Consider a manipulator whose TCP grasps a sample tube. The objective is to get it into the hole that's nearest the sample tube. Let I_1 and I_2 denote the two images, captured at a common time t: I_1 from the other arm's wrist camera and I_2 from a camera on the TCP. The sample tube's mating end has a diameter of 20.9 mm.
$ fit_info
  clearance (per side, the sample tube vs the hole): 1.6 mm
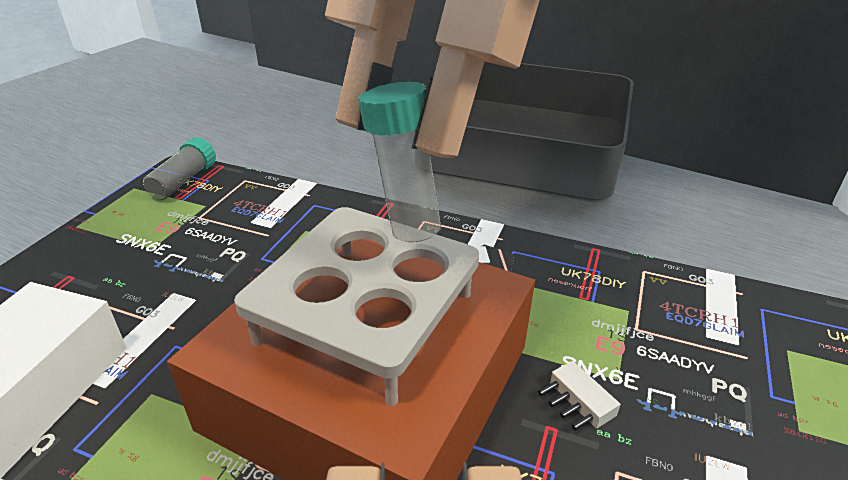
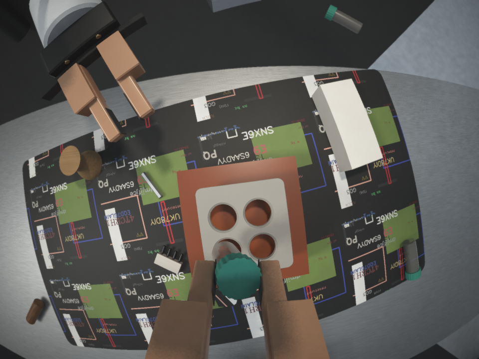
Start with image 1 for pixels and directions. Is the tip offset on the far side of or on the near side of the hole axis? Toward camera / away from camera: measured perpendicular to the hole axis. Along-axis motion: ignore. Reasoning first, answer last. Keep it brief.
Image 1: tip at (416, 230), hole at (418, 262)
Image 2: tip at (224, 253), hole at (227, 252)
Let g be the gap along the axis, d the offset away from image 1's camera, and s the offset to the right in image 1
s ≈ -0.9 mm
In image 1 it looks 13.4 mm out along the axis: 0.78 g + 0.63 d = 13.4
In image 2 it looks -2.5 mm across the axis (right is positive): 0.7 d - 0.71 s = -2.5
Solving: g = 20.8 mm, d = -4.5 mm
=> Near side
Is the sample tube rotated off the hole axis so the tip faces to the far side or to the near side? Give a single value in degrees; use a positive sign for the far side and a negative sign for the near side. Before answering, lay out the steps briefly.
If it were straight, the sample tube would be seen about 54° from end-on
It's seen about 61° from end-on
Its rear end leans 61 - 54 = 7° to the far side, so its tip points to the near side
=> -7
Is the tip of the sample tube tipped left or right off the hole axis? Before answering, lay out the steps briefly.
Tip at (416, 230)
50 mm back along its center line: (396, 118)
If it were straight, that would be at (416, 122)
The difference has a component of 20.2 px left
At about 2.63 px/mm, that's 20.2 / 2.63 = 7.7 mm
Its rear end leans asin(7.7 / 50) = 9° that way, so its tip points right
=> Right
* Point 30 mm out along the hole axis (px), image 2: (226, 261)
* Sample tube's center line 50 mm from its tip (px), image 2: (236, 273)
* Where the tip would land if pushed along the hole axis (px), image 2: (225, 247)
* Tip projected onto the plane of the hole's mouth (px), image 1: (416, 268)
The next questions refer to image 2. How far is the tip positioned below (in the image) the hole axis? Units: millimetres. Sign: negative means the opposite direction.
-4.1
